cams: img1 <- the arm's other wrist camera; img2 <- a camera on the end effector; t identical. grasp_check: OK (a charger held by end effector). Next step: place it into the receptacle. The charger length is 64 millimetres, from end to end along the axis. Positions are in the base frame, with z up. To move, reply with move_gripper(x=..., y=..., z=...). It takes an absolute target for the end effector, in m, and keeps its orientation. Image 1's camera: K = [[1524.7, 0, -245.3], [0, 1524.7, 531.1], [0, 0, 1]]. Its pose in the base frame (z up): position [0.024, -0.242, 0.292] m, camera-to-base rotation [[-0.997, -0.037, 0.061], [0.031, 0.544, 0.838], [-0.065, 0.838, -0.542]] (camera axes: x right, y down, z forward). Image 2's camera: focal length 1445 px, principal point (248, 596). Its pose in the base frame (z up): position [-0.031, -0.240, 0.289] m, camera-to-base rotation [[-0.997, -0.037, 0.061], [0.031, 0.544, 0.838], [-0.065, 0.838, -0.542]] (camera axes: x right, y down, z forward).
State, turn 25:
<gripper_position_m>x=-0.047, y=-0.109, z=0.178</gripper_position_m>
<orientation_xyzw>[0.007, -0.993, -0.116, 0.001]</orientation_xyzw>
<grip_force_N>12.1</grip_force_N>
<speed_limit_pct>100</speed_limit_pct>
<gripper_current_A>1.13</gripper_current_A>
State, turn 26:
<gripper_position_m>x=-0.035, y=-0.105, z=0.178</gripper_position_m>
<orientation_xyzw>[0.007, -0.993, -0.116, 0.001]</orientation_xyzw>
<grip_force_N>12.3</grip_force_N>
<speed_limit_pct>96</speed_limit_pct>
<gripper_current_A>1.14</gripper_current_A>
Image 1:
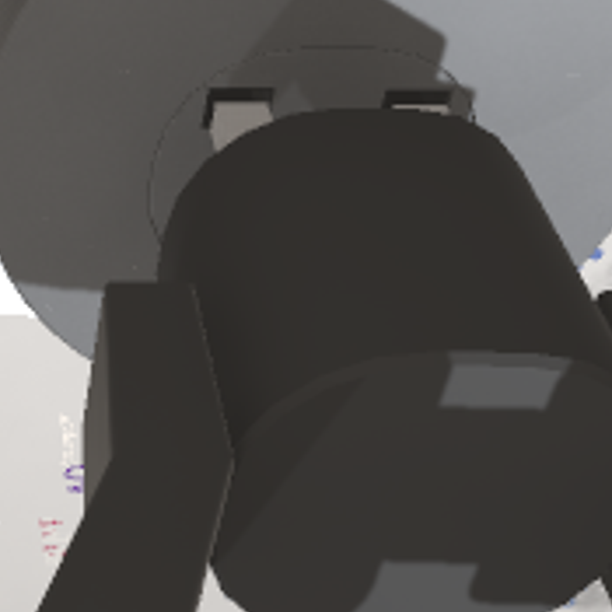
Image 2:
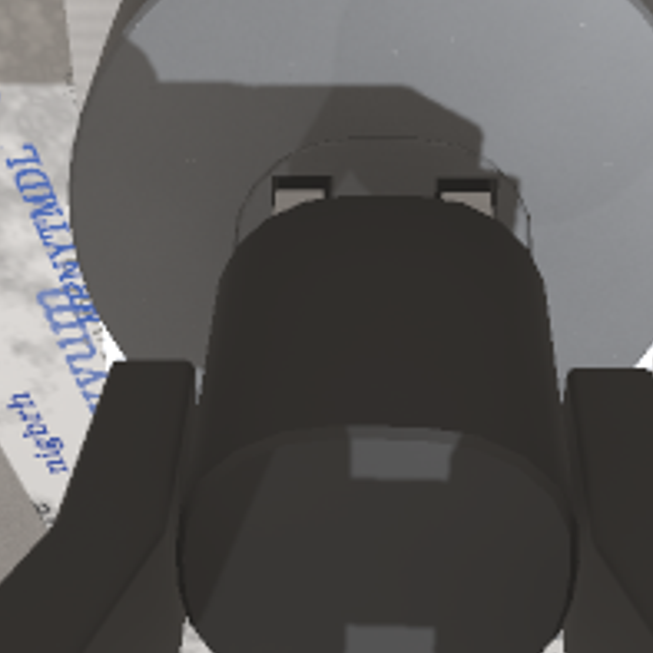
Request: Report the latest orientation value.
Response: [0.007, -0.993, -0.116, 0.001]
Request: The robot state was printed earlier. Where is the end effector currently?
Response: x=-0.035, y=-0.105, z=0.178
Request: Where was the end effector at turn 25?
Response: x=-0.047, y=-0.109, z=0.178
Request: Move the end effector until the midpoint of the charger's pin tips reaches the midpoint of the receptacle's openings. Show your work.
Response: Now at x=-0.035, y=-0.105, z=0.178
Move by x=0.000, y=0.000, z=-0.001
x: -0.035 + 0.000 = -0.035
y: -0.105 + 0.000 = -0.105
z: 0.178 - 0.001 = 0.177
=> move_gripper(x=-0.035, y=-0.105, z=0.177)
